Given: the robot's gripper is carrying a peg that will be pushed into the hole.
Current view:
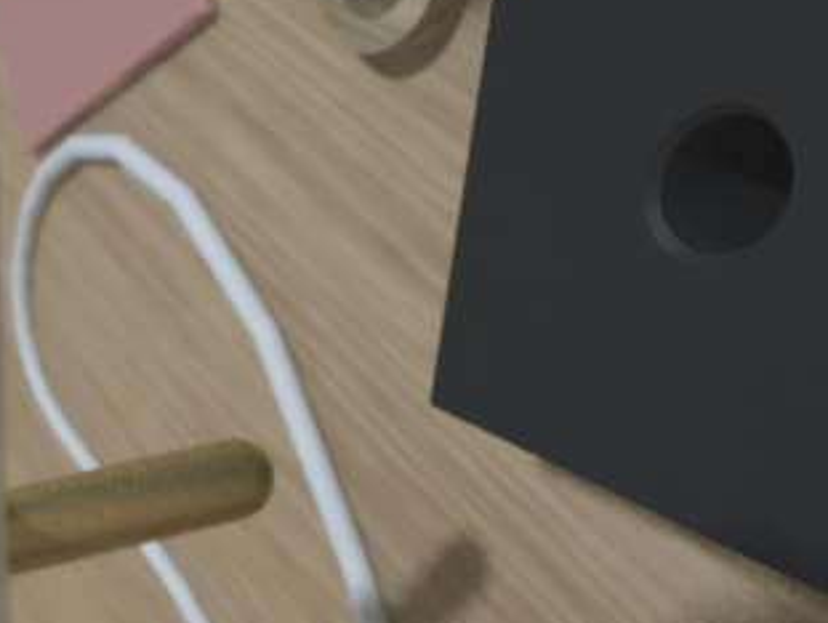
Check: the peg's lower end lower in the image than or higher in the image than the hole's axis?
lower

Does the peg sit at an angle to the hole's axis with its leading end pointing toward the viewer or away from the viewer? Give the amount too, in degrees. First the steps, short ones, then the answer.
Leading end at (268, 471)
20 mm back along its center line: (75, 517)
If it were straight, that would be at (83, 528)
The difference has a component of 5.6 px away from the viewer
At about 4.01 px/mm, that's 5.6 / 4.01 = 1.4 mm
Its back end leans asin(1.4 / 20) = 4° that way, so its leading end points toward the viewer
=> toward, 4°

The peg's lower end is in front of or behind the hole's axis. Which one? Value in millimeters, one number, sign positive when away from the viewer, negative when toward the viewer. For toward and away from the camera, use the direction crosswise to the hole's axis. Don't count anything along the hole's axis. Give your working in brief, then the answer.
Leading end at (268, 471), hole at (714, 187)
Gap along the axis ≈ 17.6 mm
Pushed straight in, it lands at (416, 425)
Its miss has a component of 331.8 px away from the viewer
Scale that way ≈ 9.81 px/mm
Offset = 331.8 / 9.81 = 33.8 mm
=> 33.8

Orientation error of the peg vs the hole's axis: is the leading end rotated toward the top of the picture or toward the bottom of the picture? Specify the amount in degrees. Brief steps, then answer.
Leading end at (268, 471)
20 mm back along its center line: (75, 517)
If it were straight, that would be at (83, 528)
The difference has a component of 12.7 px toward the top of the picture
At about 10.8 px/mm, that's 12.7 / 10.8 = 1.2 mm
Its back end leans asin(1.2 / 20) = 3° that way, so its leading end points toward the bottom of the picture
=> down, 3°

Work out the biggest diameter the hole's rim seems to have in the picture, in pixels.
148 px

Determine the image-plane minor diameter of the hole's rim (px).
126 px

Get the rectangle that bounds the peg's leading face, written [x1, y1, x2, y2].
[258, 452, 278, 489]

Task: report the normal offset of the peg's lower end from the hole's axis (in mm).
35.8 mm

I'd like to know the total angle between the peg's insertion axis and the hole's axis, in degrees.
5°
